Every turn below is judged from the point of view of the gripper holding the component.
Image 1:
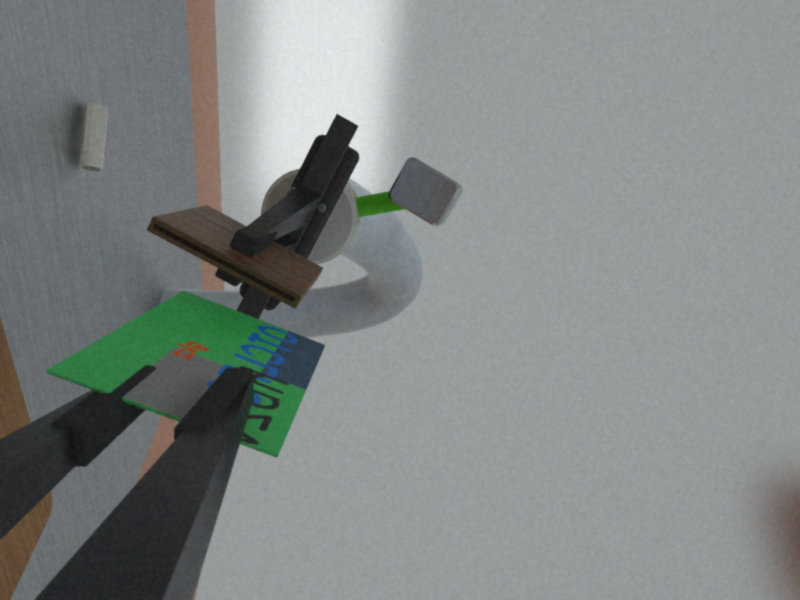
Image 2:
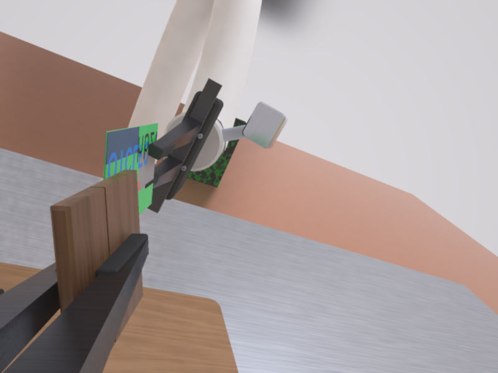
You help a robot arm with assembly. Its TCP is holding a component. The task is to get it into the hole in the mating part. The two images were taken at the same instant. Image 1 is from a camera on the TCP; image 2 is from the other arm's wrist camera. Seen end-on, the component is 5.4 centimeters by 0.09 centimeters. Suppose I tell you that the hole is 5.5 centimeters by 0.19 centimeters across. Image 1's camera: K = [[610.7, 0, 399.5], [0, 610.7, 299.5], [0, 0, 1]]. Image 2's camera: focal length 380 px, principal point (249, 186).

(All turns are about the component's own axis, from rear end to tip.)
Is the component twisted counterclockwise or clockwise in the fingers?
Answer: Clockwise
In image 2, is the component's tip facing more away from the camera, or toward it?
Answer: Toward
